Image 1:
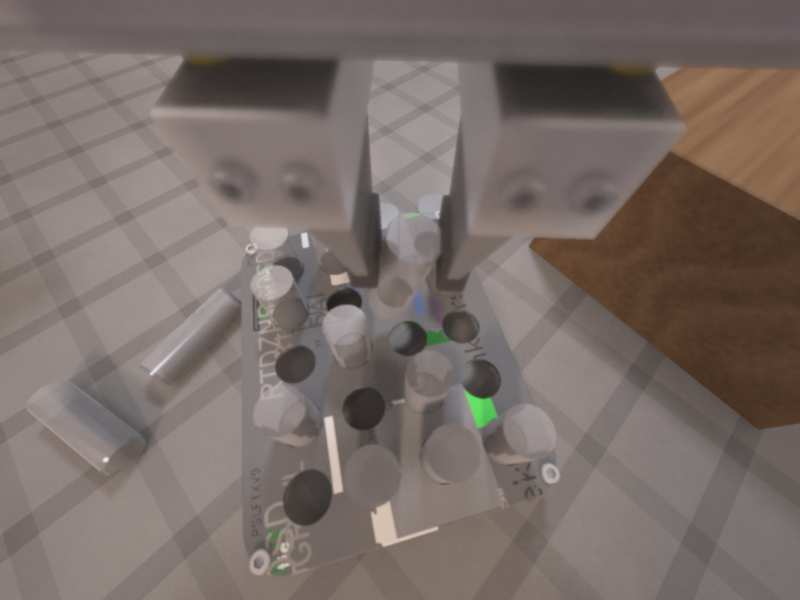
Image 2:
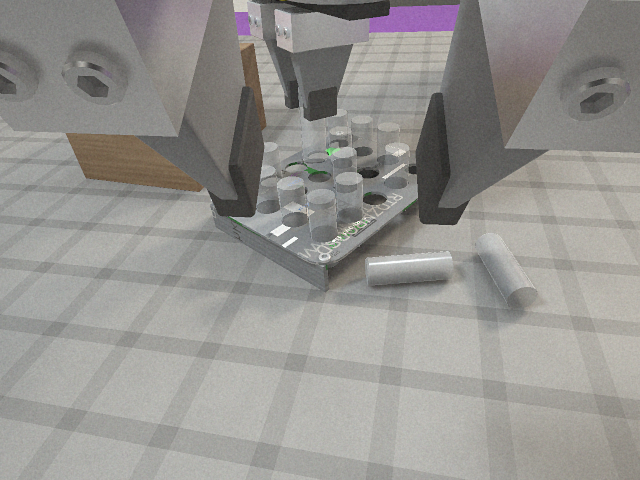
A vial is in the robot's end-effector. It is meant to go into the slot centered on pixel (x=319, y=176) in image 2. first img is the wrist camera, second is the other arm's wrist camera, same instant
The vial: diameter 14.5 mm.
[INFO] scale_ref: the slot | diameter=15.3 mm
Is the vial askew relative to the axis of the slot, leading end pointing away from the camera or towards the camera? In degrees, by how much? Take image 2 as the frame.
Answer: 13° towards

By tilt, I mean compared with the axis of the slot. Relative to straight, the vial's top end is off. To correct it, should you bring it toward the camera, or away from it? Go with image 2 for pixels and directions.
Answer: toward

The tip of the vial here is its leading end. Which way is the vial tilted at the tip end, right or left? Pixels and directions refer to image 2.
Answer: Left

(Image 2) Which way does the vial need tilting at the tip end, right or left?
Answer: Right

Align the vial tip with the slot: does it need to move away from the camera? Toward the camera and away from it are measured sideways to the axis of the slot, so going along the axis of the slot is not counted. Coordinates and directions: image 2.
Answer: yes

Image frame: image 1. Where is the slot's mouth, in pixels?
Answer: (408, 337)

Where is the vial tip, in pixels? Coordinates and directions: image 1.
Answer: (387, 301)

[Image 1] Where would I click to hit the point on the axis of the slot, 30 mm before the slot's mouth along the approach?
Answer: (411, 300)

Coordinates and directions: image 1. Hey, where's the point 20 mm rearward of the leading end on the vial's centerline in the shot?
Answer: (397, 278)

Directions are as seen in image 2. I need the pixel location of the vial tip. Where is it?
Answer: (315, 161)

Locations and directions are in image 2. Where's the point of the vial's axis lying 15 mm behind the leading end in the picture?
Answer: (313, 136)

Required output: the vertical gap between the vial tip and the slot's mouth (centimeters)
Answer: 1.68

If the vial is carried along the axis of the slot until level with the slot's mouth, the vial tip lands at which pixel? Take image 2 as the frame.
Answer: (317, 184)

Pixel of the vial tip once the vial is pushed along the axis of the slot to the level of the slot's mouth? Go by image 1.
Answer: (388, 321)

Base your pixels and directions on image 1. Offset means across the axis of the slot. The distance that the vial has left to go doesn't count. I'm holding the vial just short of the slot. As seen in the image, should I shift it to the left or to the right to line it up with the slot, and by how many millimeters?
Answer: To the right, 8.0 mm
